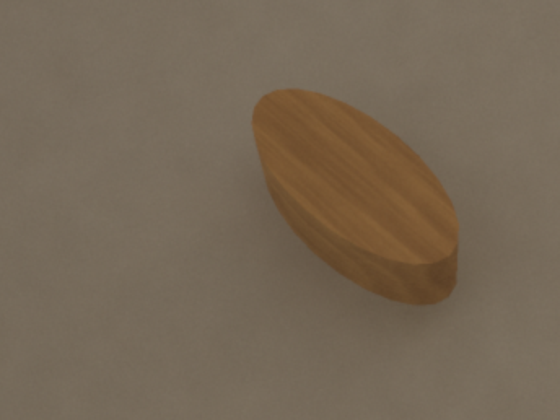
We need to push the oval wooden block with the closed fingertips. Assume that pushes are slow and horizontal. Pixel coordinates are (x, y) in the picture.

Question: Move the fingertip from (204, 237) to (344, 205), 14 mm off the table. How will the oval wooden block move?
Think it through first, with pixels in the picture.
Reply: In the picture, it goes mostly right.
The center of mass is at (354, 195). Projected to the push's height, it's at (355, 200).
The push's line passes through the center of mass.
Pushing right, through the center of mass, slides it with almost no turn.
Answer: It slides along with almost no turn.
